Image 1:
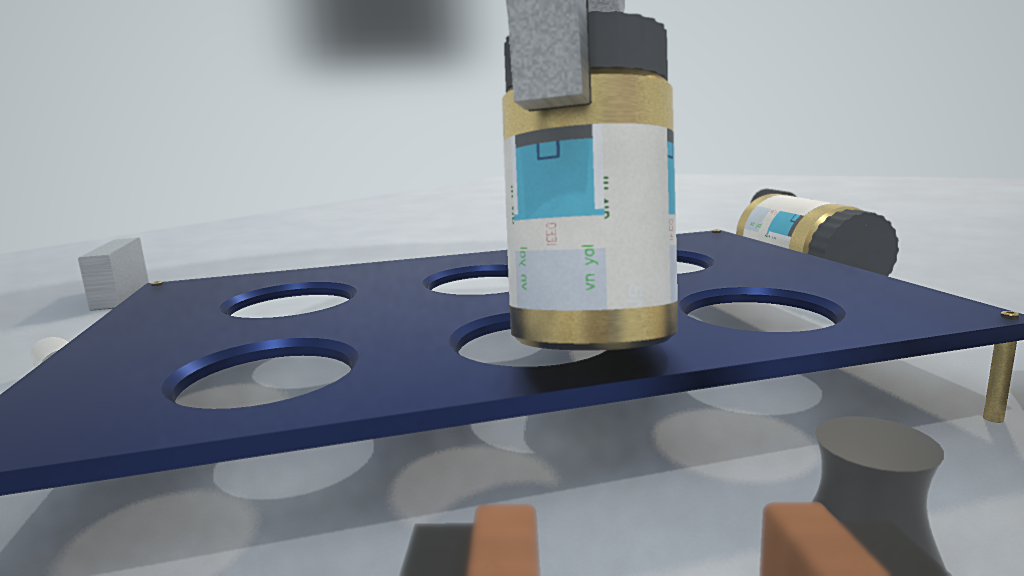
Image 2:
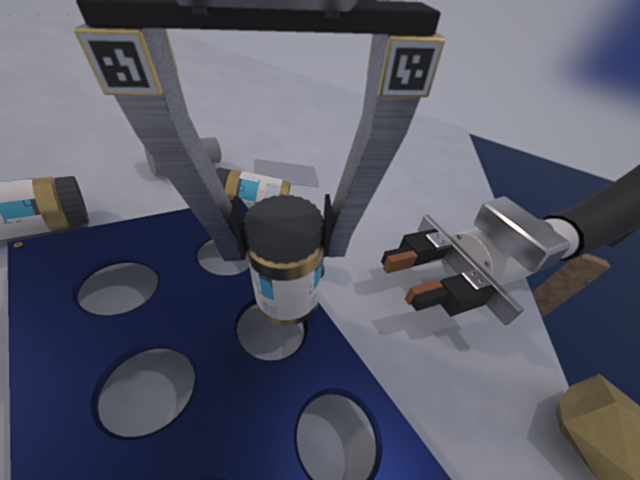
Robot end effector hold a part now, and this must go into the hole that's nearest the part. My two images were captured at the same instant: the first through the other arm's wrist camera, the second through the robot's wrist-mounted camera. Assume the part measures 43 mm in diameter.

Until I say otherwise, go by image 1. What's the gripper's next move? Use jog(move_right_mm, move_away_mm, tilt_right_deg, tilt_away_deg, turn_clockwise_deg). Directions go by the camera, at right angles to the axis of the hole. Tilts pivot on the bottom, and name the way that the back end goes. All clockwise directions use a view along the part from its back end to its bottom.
jog(-16.4, 14.3, 0, -11, 0)
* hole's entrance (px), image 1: (533, 335)
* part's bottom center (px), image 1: (593, 337)
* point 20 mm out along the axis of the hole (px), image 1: (530, 266)
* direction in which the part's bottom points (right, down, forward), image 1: [0.04, 1.00, 0.07]
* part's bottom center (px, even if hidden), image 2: (288, 298)
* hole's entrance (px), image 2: (272, 325)
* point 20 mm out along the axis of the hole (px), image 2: (275, 308)
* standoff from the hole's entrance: 3.8 mm
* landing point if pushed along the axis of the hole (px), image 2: (287, 302)
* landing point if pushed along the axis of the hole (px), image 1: (593, 351)
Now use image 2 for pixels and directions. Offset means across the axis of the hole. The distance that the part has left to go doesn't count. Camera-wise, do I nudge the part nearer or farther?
nearer
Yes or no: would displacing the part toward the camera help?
Yes
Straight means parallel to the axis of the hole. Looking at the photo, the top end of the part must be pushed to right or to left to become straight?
right
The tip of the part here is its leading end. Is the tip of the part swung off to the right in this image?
Yes.
